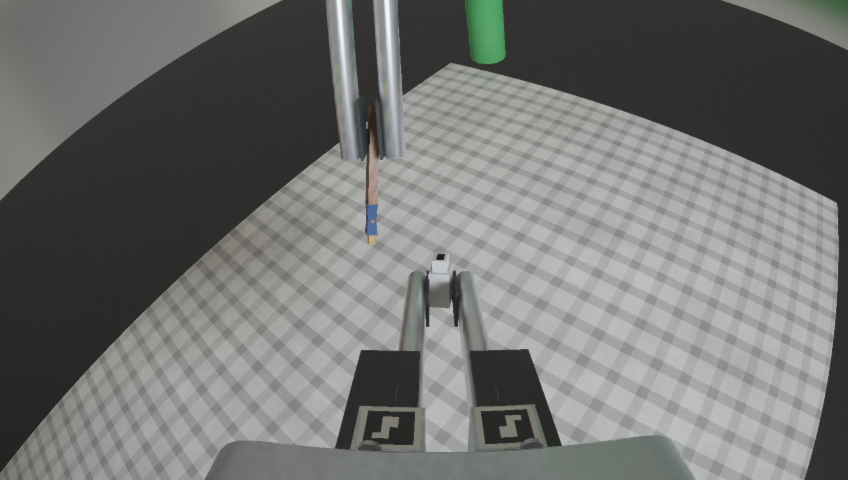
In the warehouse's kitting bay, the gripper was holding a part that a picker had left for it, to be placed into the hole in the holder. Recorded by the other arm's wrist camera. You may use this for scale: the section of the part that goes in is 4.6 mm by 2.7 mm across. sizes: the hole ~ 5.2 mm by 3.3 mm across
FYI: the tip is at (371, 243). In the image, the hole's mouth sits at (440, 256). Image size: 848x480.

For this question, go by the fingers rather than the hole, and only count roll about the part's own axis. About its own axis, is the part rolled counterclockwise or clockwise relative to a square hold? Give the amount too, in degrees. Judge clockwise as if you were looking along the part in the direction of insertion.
Hard to tell from this view: somewhere between 4° clockwise and 40° counterclockwise. I'd look again from closer, or from another side.

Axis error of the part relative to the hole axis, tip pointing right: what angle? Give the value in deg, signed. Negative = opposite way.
-5

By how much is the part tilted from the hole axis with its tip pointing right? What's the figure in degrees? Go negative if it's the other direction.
-5

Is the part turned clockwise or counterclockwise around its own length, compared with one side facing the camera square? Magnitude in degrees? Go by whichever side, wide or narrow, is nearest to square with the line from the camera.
Hard to tell from this view: probably between 12° clockwise and 32° counterclockwise. A closer look or another angle would help.

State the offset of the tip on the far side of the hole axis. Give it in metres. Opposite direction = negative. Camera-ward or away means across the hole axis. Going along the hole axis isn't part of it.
0.0089

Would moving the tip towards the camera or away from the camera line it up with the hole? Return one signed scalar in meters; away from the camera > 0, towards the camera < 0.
-0.0089

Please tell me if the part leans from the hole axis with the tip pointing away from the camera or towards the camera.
Towards

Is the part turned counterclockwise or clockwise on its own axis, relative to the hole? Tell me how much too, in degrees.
Can't tell exactly from this view: somewhere between 6° clockwise and 38° counterclockwise. I'd look again from closer, or from another side.
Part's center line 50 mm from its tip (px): (373, 131)
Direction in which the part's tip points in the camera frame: [-0.04, 0.97, 0.24]
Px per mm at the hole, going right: 2.3
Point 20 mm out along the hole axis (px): (439, 215)
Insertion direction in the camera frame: [0.03, 0.89, 0.46]
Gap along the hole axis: 0.0041 m
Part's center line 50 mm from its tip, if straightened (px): (360, 135)
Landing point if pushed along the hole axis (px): (371, 251)
